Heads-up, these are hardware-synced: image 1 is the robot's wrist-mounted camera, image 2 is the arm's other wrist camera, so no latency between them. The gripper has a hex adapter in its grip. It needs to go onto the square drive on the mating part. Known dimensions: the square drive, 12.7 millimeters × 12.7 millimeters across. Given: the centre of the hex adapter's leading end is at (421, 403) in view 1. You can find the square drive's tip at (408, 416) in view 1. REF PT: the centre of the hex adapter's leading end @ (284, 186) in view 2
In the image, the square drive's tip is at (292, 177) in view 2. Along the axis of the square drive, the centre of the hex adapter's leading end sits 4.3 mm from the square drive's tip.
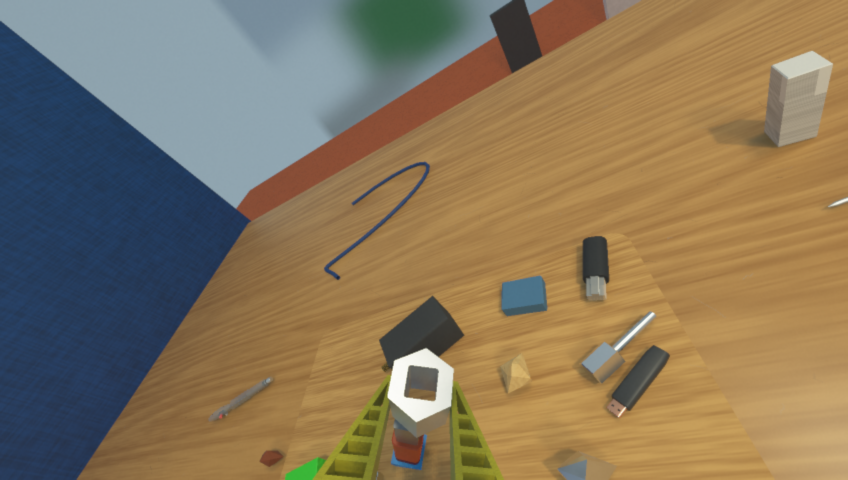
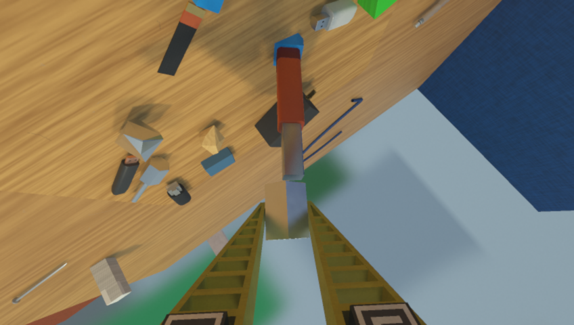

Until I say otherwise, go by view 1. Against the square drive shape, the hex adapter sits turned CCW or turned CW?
CCW
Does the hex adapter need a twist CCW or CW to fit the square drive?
It needs a 3° twist CW.
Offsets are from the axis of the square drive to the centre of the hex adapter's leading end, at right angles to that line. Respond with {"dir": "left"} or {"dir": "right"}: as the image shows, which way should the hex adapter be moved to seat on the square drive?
{"dir": "left"}
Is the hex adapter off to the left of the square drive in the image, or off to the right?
It's off to the right.
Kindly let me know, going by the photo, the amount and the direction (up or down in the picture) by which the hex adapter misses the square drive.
Up, 4.4 mm
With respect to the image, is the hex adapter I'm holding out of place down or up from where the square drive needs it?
up
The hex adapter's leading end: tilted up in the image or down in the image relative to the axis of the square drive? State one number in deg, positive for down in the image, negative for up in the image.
0
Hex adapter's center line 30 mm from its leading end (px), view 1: (421, 384)
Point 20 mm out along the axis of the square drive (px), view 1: (408, 405)
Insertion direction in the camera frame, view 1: [-0.05, 0.64, 0.76]
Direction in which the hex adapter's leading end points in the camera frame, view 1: [-0.03, 0.65, 0.76]
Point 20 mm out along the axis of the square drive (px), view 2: (294, 209)
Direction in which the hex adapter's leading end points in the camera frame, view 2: [-0.06, -0.94, 0.33]
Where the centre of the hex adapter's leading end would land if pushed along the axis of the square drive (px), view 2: (284, 179)
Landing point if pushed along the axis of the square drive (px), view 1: (420, 406)
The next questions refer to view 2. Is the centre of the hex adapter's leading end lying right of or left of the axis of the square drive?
Left
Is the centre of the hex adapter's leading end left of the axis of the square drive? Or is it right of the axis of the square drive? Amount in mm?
Left, 5.4 mm
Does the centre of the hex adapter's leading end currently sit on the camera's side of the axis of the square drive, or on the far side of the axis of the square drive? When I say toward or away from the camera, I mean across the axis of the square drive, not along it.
Far side
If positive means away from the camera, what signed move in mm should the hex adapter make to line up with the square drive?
-4.8 mm
